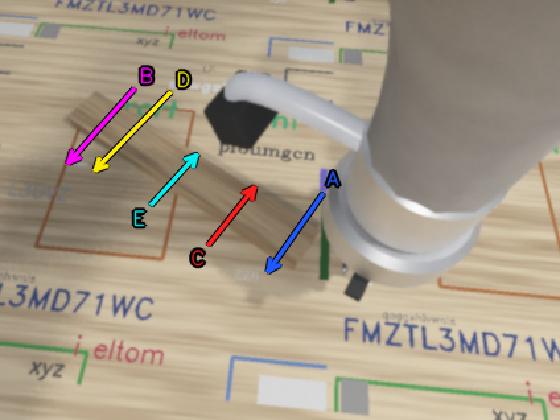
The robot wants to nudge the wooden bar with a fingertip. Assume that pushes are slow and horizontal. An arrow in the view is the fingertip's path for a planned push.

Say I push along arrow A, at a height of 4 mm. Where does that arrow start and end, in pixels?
From [322, 194] to [268, 270]

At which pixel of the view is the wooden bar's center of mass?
[185, 173]

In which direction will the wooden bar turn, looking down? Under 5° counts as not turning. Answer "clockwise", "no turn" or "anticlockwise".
clockwise
